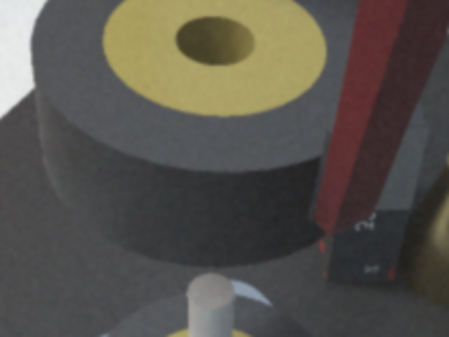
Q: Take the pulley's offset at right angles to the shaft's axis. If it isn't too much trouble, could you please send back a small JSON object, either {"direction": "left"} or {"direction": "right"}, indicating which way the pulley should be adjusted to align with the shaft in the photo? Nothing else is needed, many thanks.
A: {"direction": "right"}
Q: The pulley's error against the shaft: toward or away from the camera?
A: Away
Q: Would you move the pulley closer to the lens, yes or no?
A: Yes
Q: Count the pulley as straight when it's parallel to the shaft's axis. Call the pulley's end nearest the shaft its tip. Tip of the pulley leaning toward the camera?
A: No
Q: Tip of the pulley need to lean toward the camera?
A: Yes
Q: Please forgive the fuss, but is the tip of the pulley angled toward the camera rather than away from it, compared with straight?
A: No
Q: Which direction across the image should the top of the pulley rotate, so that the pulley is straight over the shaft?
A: Left
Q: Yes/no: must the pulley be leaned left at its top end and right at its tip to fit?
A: yes
